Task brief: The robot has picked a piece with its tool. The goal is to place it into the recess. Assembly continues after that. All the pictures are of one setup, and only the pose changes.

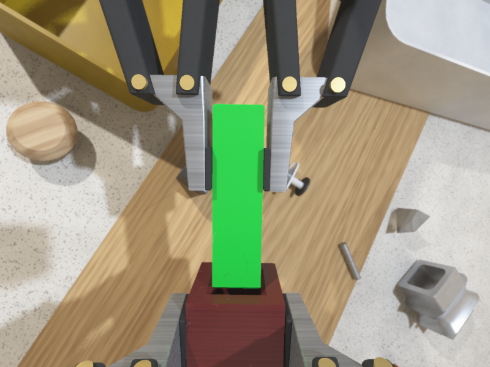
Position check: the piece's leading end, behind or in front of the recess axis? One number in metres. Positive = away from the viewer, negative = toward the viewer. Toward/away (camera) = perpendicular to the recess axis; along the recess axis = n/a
0.0000
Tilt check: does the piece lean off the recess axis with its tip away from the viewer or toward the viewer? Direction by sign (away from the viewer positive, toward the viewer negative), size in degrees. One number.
0
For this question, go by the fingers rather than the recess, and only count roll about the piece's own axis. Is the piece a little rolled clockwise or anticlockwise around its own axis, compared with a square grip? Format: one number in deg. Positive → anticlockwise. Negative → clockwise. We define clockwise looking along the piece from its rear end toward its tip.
0
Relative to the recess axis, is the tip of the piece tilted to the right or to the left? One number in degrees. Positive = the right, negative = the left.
0
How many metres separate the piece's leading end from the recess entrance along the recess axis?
0.0009 m

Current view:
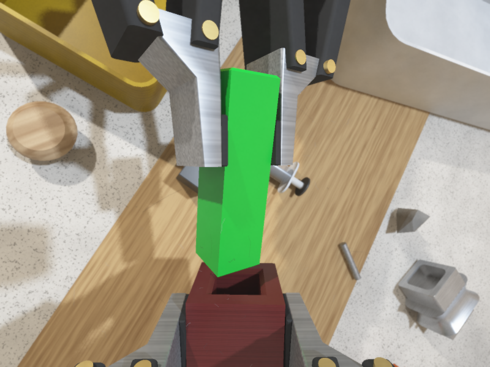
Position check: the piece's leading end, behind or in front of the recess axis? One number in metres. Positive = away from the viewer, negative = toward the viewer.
-0.0044
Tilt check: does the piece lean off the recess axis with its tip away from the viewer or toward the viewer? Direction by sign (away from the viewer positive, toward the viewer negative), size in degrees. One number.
+8
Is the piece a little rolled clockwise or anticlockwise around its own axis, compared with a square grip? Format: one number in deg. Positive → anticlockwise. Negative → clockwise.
0
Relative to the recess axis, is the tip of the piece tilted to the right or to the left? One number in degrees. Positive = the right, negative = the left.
-4
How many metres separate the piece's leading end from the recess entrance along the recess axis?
0.0102 m
